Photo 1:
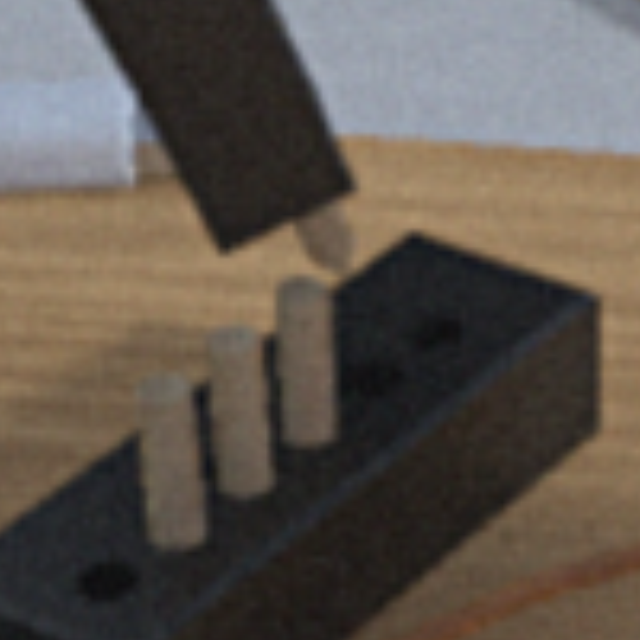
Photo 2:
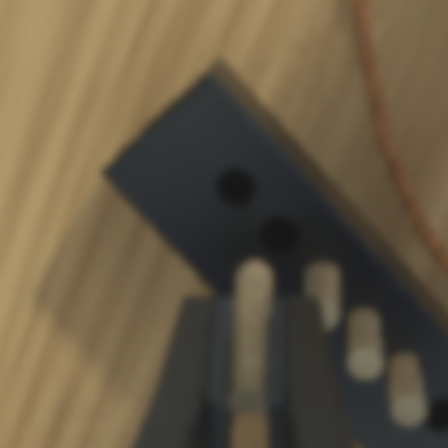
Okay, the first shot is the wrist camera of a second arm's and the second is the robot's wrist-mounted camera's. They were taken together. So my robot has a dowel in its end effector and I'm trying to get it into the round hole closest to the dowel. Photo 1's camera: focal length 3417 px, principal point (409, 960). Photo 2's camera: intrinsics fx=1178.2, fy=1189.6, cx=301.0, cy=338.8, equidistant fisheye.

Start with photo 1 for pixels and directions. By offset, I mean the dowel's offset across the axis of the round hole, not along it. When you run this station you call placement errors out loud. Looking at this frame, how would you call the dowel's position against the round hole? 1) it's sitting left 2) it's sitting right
1
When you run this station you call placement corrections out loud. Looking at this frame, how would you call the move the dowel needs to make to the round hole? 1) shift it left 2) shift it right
2
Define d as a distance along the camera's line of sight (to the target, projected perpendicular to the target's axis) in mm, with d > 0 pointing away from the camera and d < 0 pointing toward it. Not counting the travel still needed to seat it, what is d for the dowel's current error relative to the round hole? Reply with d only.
3
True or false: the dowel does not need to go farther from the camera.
True
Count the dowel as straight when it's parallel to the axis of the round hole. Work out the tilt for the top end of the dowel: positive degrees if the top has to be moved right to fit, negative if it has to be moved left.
+20°
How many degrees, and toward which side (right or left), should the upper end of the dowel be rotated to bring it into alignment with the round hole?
20° to the right
